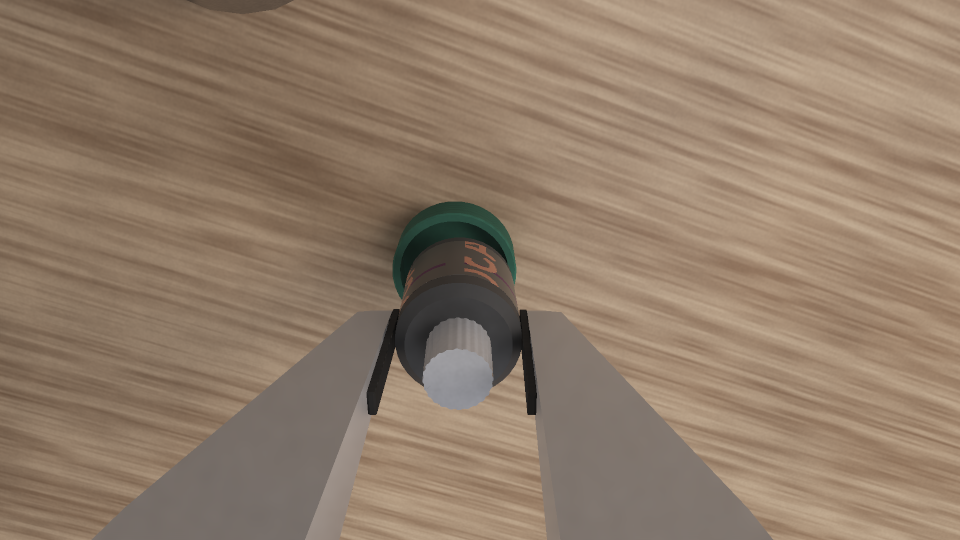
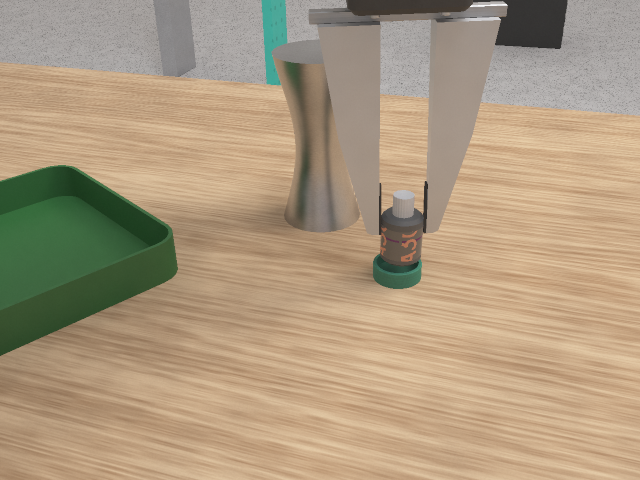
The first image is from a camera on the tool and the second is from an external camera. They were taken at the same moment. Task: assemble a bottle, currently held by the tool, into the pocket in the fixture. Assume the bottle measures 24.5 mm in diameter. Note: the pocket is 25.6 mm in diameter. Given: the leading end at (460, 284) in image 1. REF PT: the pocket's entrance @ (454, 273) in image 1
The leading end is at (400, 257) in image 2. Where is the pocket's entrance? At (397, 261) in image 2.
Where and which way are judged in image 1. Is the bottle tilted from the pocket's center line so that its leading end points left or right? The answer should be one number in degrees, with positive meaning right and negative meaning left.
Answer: -1

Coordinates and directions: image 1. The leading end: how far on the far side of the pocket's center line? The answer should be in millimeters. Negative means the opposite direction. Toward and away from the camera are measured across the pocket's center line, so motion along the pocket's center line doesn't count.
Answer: 1.2

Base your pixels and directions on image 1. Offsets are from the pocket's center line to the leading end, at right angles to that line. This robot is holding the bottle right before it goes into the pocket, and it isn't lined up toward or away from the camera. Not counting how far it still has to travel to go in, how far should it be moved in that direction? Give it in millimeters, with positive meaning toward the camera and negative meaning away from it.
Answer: +1.2 mm
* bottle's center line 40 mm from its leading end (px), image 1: (458, 374)
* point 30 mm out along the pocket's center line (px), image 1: (449, 331)
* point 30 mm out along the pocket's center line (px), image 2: (399, 217)
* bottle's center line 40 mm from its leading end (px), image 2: (403, 197)
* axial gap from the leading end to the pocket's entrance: 3.9 mm
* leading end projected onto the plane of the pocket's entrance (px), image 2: (400, 262)
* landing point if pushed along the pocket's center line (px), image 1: (460, 278)
